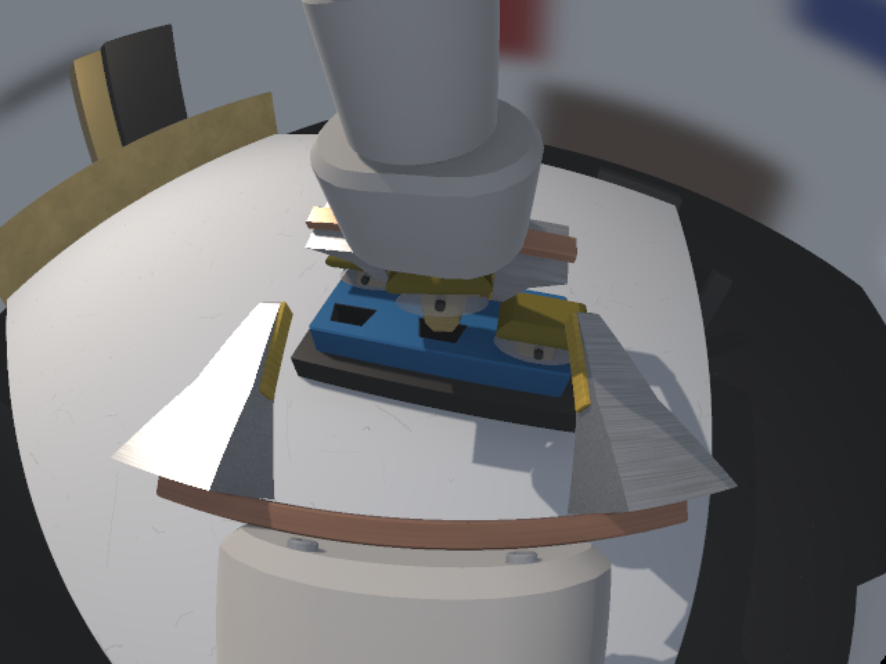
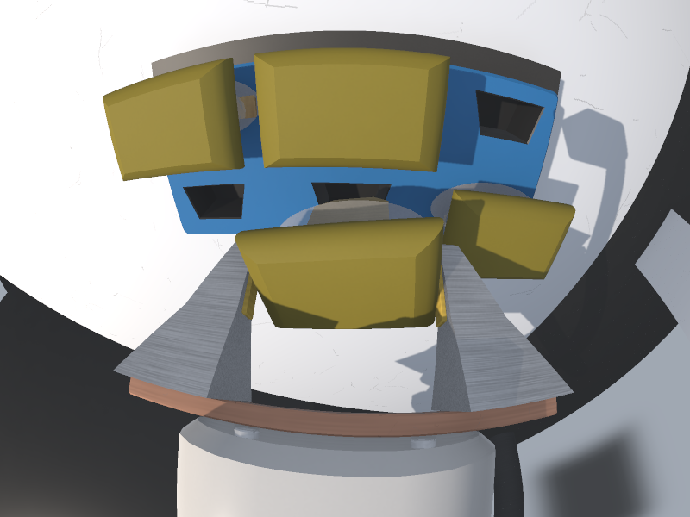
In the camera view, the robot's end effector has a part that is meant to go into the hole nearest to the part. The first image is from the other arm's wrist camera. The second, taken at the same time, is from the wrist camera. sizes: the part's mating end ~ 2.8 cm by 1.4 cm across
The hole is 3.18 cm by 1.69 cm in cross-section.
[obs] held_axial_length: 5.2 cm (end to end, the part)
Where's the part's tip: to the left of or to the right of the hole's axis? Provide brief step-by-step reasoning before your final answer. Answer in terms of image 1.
Tip at (443, 327), hole at (440, 330)
Gap along the axis ≈ 3.7 mm
Pushed straight in, it lands at (443, 331)
Its miss has a component of 2.9 px to the right
Scale that way ≈ 1.55 px/mm
Offset = 2.9 / 1.55 = 1.9 mm
Answer: right
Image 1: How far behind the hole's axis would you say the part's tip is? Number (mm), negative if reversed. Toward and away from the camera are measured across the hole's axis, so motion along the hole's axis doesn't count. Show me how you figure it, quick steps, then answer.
Image 1: tip at (443, 327), hole at (440, 330)
Image 2: tip at (355, 207), hole at (350, 202)
Let g be the gap along the axis, d the offset away from image 1's camera, and s the offset to the right in image 1
s ≈ 1.8 mm
In image 1 it looks 2.2 mm out along the axis: 0.71 g + 0.7 d = 2.2
In image 2 it looks 1.9 mm out along the axis: 0.45 g - 0.87 d - 0.2 s = 1.9
Solving: g = 3.7 mm, d = -0.7 mm
Answer: -0.7
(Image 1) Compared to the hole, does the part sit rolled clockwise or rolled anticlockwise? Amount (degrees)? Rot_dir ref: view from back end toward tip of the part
anticlockwise, 9°
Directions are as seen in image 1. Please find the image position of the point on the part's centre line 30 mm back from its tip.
(441, 289)
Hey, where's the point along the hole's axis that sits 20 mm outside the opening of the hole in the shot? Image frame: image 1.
(441, 306)
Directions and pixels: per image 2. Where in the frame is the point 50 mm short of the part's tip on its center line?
(340, 293)
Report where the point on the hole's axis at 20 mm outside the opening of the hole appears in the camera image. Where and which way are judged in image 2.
(349, 226)
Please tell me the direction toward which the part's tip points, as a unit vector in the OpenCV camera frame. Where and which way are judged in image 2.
[0.11, -0.62, 0.78]
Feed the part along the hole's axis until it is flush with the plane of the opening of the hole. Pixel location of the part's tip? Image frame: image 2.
(355, 203)
